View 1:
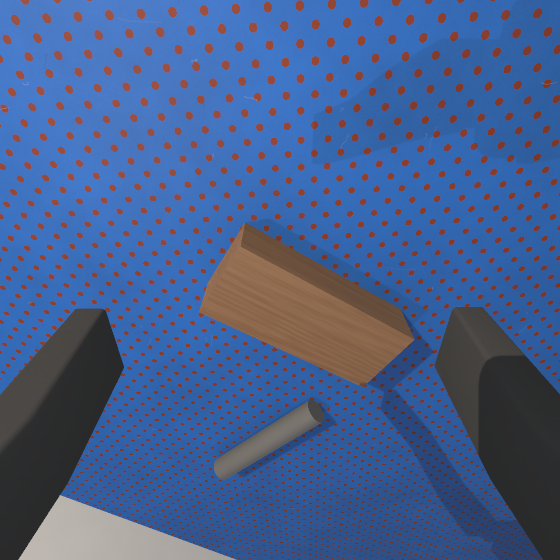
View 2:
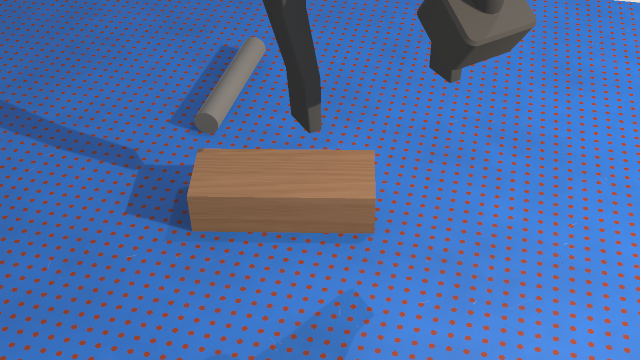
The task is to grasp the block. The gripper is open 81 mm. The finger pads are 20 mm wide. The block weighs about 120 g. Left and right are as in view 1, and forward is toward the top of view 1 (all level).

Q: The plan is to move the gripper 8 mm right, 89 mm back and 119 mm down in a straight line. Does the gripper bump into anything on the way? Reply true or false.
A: true
